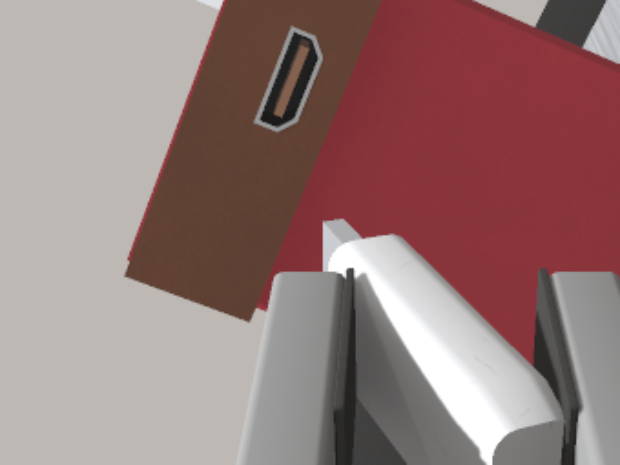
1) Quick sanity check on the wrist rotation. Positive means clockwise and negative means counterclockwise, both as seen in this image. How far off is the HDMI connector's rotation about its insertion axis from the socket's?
-23°
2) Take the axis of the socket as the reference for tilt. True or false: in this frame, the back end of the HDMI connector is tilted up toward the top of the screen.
False
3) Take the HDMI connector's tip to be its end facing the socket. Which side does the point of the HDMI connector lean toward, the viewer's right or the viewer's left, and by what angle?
The viewer's left, 21°
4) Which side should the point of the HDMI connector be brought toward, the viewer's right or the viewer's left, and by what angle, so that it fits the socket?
The viewer's right, 21°
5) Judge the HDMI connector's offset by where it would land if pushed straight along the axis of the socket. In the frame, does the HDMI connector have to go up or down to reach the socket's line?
It has to go up in the frame.
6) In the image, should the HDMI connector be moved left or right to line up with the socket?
Left
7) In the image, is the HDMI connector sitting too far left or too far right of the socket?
Right
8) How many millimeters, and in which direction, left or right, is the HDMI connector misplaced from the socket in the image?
6 mm, right
